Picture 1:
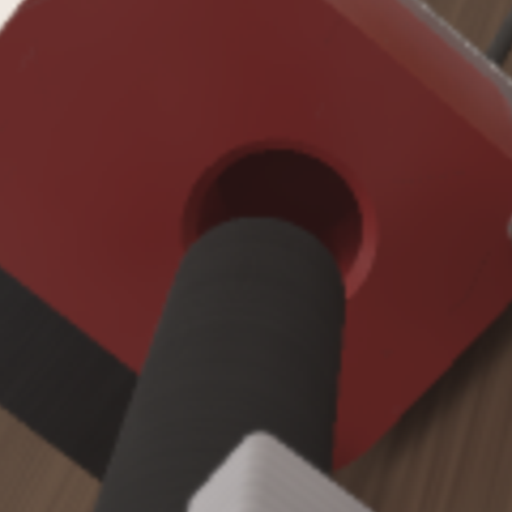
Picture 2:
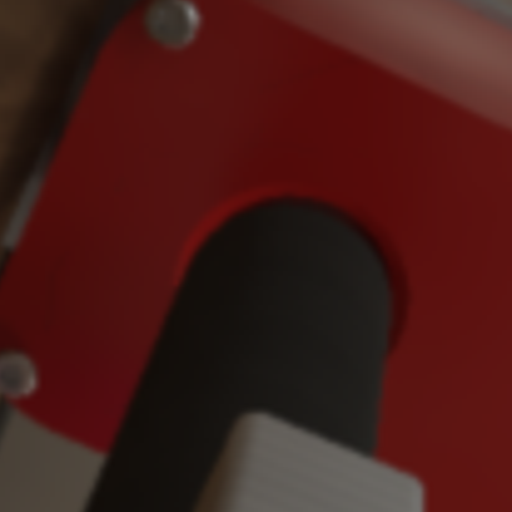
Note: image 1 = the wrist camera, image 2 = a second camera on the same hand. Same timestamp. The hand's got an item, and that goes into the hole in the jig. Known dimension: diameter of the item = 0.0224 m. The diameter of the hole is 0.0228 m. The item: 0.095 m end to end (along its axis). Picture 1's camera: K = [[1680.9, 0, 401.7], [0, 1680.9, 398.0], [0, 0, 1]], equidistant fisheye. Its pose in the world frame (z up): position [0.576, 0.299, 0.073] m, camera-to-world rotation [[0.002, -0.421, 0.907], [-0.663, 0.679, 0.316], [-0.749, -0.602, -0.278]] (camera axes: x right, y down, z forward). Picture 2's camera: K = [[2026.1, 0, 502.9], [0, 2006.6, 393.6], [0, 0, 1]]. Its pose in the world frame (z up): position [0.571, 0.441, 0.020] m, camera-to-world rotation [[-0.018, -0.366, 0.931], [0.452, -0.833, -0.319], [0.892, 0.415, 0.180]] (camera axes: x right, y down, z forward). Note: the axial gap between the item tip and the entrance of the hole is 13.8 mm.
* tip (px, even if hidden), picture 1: (260, 296)
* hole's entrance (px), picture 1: (279, 233)
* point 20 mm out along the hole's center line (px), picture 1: (270, 283)
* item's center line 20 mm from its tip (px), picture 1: (246, 358)
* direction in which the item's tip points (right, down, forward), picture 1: [0.00, -0.42, 0.91]
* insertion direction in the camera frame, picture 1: [-0.02, -0.40, 0.92]
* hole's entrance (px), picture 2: (292, 295)
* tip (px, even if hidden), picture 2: (286, 302)
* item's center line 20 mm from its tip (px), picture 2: (269, 367)
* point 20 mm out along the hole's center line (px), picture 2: (274, 360)
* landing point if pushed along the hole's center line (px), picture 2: (297, 260)
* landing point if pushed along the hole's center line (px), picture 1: (266, 261)

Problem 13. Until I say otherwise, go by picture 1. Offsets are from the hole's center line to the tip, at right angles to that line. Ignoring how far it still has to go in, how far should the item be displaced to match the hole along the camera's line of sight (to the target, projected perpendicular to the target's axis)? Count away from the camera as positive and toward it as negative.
-4 mm

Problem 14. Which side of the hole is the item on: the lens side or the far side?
the far side
